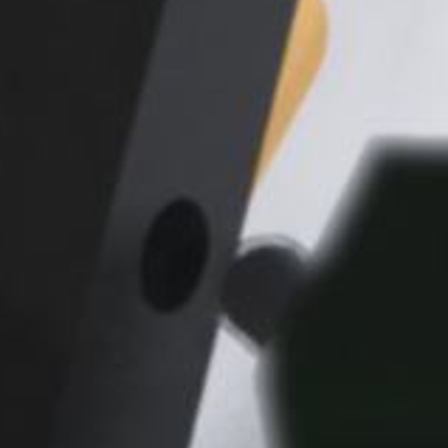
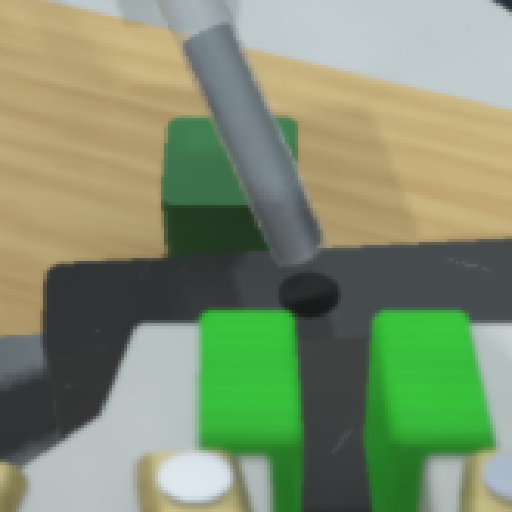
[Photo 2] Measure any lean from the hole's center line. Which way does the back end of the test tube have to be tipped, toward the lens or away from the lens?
Toward the lens

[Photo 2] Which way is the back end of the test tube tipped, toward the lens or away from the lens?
Away from the lens

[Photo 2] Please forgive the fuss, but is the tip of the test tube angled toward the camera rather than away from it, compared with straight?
Yes

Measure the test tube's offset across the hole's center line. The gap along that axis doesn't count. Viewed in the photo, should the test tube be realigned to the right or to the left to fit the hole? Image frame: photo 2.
Right

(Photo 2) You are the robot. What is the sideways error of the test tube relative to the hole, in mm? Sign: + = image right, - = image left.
-1 mm

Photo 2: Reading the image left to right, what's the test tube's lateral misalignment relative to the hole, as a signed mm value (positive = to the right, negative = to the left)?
-1 mm

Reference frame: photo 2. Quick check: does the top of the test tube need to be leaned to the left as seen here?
No.

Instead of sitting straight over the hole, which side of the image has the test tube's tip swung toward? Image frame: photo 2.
Right

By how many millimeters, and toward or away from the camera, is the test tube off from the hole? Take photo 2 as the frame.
1 mm away from the camera.
